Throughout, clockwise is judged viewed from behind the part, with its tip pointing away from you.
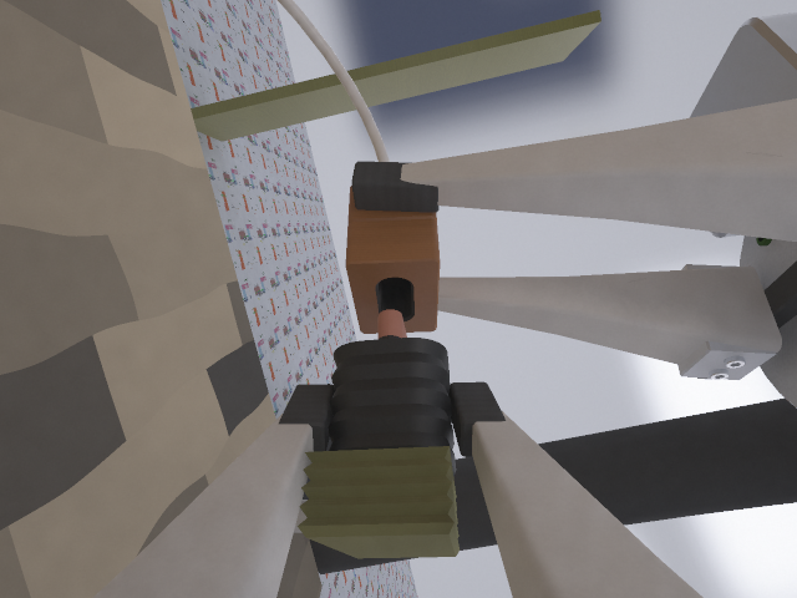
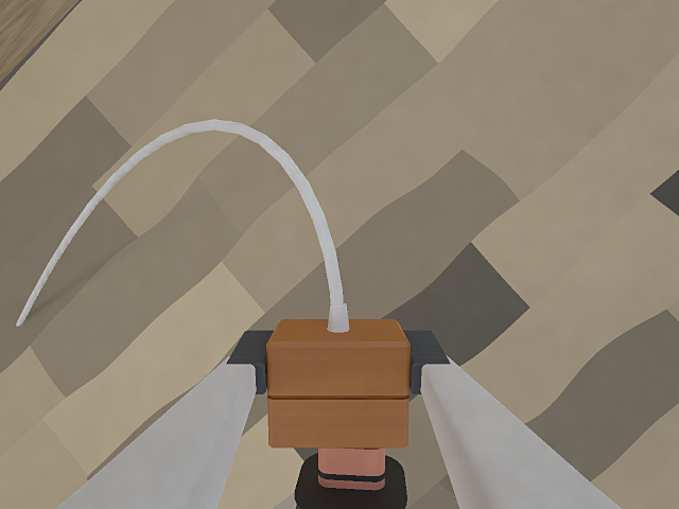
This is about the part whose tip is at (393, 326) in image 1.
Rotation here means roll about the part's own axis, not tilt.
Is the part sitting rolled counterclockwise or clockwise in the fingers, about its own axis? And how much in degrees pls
Counterclockwise, 8°
